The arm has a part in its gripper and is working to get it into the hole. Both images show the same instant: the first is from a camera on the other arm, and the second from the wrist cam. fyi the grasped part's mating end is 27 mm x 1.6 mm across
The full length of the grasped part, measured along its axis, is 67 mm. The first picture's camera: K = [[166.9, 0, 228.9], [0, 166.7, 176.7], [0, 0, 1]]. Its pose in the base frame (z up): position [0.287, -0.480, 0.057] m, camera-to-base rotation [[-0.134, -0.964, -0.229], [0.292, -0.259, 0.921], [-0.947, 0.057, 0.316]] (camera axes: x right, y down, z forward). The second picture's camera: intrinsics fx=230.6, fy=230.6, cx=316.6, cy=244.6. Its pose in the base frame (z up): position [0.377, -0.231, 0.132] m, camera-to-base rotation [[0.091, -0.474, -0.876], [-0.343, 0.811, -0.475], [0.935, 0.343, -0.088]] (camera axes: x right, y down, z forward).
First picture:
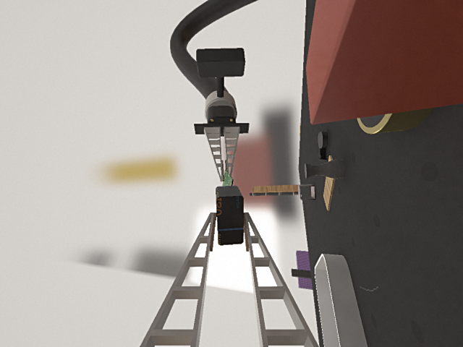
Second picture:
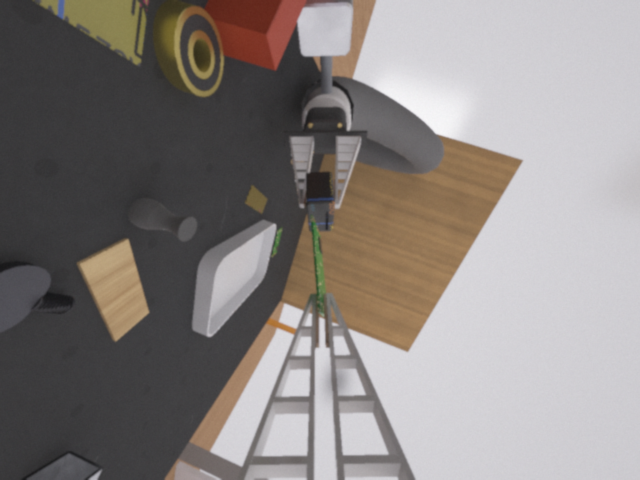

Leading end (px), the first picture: x=230, y=192
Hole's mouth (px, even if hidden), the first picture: x=222, y=210
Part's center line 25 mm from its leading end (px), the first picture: x=227, y=185
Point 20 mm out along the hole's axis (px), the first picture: x=221, y=202
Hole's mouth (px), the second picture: x=326, y=221
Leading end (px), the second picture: x=315, y=224
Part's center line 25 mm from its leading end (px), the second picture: x=318, y=254
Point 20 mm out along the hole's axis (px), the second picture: x=328, y=242
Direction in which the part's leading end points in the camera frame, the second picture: [-0.08, -0.88, 0.47]
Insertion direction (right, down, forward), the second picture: [-0.04, -0.88, 0.47]
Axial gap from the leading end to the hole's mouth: 12 mm
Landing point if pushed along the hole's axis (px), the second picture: x=314, y=211
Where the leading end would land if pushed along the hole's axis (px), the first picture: x=231, y=196
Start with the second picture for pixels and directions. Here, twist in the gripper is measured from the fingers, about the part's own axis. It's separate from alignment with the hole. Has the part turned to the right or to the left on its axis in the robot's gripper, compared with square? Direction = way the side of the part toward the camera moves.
Left
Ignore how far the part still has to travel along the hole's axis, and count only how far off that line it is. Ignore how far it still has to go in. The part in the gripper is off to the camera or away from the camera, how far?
To the camera, 14 mm.
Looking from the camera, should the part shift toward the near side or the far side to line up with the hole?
Far side
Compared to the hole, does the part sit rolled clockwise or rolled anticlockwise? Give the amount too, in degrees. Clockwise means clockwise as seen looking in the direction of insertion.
11° anticlockwise
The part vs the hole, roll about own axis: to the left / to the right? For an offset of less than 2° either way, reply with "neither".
Left
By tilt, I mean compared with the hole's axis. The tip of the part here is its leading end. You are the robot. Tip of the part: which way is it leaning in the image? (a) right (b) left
b
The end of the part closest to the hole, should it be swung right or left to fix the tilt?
It should be swung right.
